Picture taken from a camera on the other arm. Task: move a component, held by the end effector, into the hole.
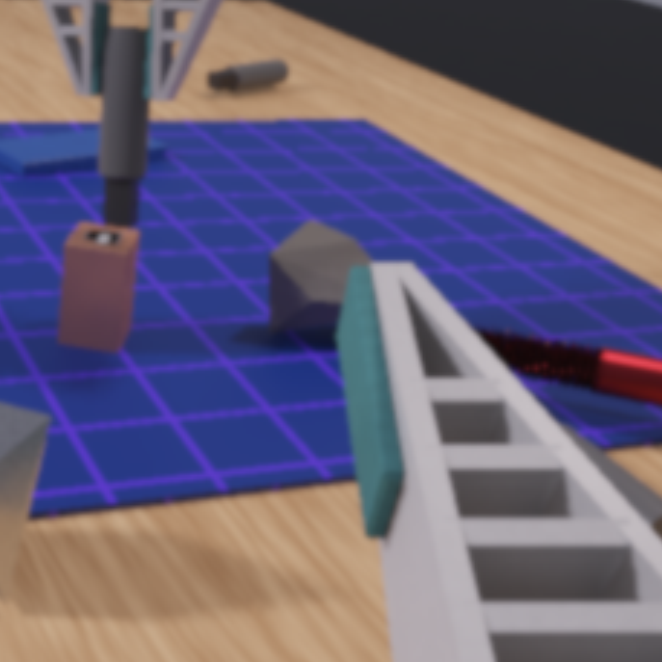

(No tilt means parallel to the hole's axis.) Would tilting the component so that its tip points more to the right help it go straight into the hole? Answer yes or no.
no
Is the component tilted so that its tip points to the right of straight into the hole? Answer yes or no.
yes
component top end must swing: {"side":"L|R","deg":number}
{"side":"R","deg":2}
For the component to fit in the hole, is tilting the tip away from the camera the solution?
Yes
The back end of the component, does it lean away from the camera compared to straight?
Yes
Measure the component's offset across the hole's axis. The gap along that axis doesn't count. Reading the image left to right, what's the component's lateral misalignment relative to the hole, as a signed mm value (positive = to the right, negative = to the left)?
+3.9 mm
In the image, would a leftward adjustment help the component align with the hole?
Yes
